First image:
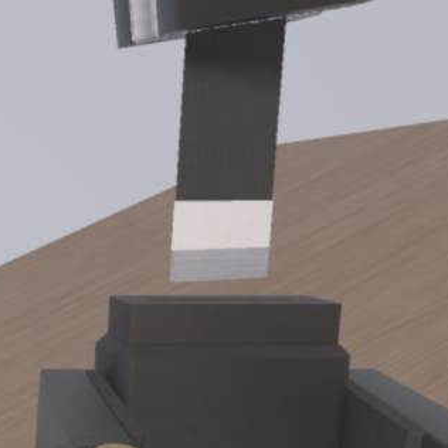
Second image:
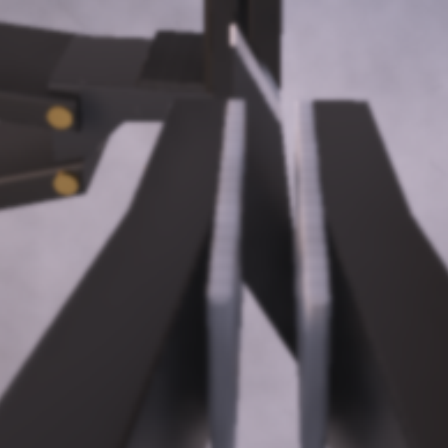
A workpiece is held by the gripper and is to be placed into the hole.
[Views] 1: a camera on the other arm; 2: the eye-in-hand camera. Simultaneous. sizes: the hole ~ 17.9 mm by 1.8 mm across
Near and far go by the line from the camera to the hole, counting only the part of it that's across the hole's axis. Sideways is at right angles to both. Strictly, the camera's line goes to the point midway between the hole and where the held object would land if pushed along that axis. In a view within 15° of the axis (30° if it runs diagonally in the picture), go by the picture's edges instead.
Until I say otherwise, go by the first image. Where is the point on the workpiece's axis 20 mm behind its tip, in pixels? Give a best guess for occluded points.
(230, 120)

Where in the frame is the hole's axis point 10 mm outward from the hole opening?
(227, 220)

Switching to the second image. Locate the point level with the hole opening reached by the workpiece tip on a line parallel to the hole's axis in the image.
(254, 45)

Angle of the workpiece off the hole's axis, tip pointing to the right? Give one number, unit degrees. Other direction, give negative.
0

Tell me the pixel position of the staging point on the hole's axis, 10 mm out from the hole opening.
(246, 77)

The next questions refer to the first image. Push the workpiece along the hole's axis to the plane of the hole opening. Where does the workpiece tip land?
(218, 298)

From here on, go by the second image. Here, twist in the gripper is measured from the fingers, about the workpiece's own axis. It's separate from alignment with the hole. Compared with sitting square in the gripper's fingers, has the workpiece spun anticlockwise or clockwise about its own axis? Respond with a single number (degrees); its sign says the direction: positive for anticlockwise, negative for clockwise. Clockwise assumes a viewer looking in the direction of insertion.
26

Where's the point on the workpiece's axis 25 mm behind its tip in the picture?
(262, 149)

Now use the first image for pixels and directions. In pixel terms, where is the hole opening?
(221, 299)

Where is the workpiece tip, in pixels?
(219, 279)

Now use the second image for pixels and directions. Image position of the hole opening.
(244, 44)

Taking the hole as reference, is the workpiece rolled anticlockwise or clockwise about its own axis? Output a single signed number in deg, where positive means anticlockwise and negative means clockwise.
26

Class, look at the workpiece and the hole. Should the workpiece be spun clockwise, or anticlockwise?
clockwise

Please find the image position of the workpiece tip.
(255, 52)

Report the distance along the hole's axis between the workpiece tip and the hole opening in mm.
2.4 mm

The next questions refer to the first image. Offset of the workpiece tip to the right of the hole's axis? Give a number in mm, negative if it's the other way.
-0.4
